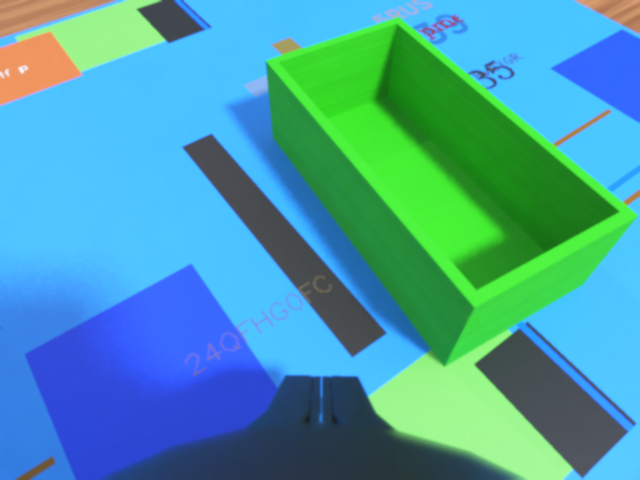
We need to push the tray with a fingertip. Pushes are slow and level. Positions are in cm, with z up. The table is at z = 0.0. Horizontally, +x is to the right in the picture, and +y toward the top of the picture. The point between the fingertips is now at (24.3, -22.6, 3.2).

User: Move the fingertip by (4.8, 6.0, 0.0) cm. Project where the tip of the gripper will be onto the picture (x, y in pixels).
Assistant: (465, 234)

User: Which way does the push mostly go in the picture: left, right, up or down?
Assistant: up

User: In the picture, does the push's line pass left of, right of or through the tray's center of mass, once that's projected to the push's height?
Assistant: Right of it

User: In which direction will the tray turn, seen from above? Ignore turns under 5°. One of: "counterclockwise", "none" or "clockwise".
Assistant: counterclockwise
